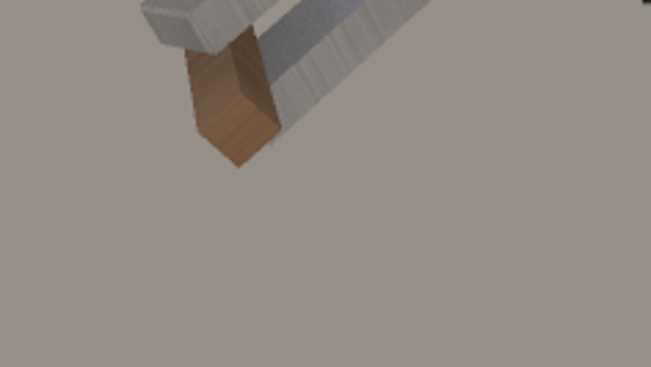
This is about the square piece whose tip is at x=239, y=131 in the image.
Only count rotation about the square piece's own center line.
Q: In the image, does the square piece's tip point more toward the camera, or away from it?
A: Toward
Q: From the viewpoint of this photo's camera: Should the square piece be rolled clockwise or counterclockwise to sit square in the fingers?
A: Clockwise
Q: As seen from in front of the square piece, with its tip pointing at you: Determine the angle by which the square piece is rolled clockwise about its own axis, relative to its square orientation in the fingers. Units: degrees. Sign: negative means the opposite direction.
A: -16.0
